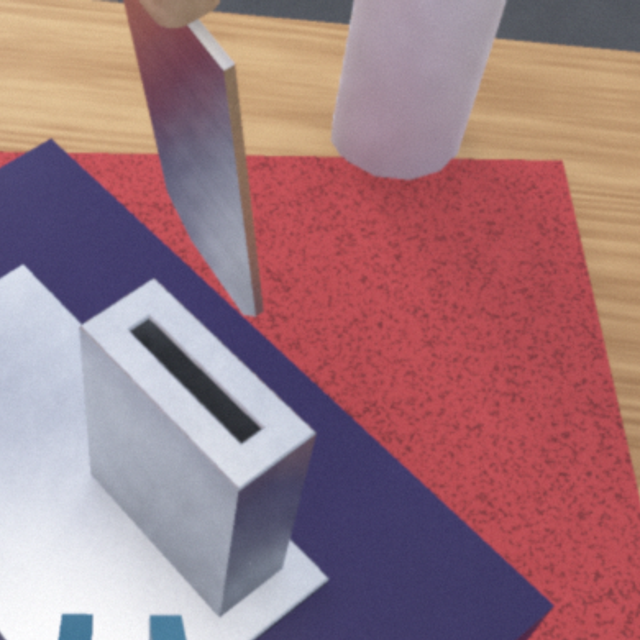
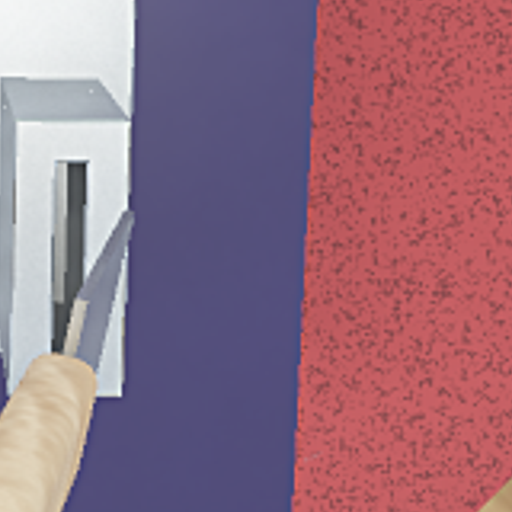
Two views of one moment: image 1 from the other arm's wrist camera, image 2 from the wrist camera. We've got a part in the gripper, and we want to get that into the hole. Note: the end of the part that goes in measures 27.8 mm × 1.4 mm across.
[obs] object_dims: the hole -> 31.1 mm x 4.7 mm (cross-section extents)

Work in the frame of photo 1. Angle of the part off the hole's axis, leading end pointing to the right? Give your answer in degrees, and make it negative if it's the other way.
8
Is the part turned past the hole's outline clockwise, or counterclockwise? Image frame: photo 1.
clockwise
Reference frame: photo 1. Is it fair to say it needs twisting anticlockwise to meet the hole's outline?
Yes
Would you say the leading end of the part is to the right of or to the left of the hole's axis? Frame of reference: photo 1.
Right
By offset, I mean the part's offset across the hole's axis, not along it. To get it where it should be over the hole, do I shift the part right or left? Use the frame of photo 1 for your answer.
left
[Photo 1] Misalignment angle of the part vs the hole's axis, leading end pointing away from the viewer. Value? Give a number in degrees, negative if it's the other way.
8
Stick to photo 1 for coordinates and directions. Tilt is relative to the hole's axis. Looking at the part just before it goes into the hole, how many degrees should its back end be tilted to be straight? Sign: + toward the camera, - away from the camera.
-8°
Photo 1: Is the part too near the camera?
No
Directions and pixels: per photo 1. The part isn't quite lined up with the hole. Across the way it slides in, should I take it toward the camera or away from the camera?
toward
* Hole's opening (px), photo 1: [193, 376]
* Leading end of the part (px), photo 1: [218, 275]
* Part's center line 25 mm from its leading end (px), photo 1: [202, 186]
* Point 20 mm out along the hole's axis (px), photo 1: [198, 310]
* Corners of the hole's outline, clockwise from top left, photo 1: [129, 329], [149, 316], [261, 427], [241, 441]
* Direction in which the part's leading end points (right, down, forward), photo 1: [0.18, 0.42, 0.89]
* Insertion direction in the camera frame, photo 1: [0.03, 0.54, 0.84]
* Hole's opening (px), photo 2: [69, 260]
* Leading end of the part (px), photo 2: [113, 291]
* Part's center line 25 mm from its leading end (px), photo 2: [94, 333]
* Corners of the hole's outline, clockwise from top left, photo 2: [57, 162], [87, 163], [81, 356], [51, 355]
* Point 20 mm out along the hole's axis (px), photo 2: [79, 288]
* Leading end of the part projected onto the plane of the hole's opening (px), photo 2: [98, 256]
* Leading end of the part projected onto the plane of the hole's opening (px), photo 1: [210, 361]
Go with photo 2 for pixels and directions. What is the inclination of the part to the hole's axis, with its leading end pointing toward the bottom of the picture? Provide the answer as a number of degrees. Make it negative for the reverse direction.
0
